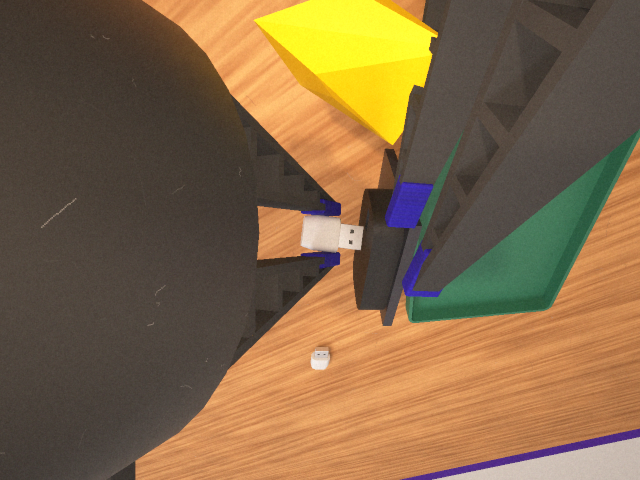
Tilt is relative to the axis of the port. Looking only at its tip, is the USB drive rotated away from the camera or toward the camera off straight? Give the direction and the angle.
Away from the camera, 4.9°
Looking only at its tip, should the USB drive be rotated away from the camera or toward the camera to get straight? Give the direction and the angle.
Toward the camera, 4.9°
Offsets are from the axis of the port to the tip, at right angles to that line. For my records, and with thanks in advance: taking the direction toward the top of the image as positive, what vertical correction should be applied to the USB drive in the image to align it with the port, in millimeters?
+8.4 mm
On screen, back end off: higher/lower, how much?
Higher, 6.4°
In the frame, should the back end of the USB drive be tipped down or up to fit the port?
down
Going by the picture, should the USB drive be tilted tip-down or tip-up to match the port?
tip-up
